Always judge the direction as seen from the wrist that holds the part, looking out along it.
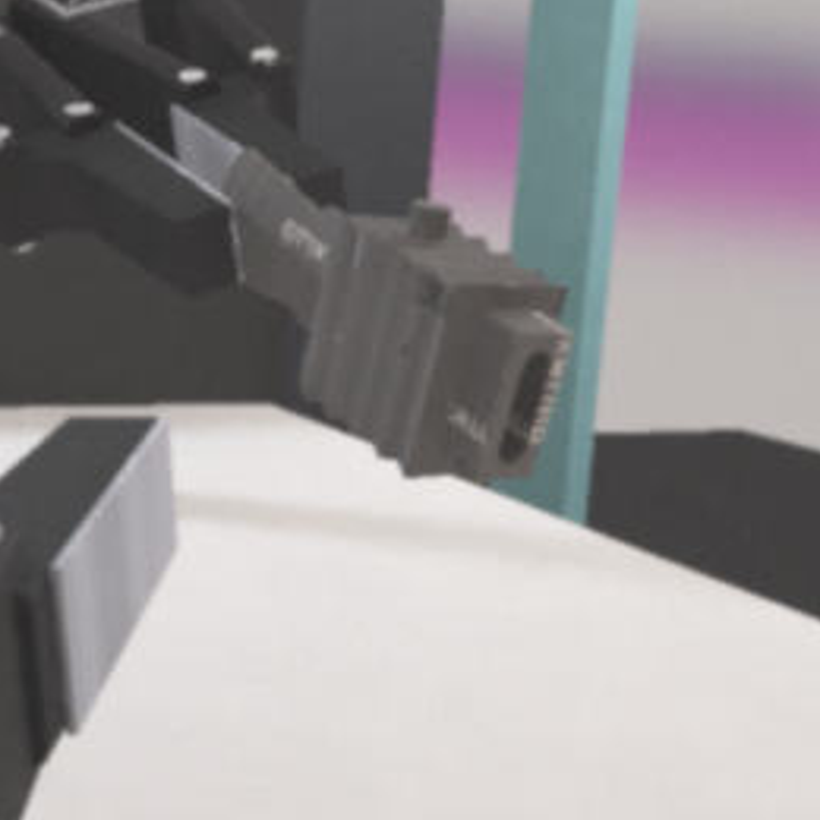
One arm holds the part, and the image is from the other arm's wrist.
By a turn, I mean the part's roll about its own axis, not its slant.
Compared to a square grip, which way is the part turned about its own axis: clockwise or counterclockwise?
counterclockwise
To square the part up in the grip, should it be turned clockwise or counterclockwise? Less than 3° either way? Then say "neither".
clockwise
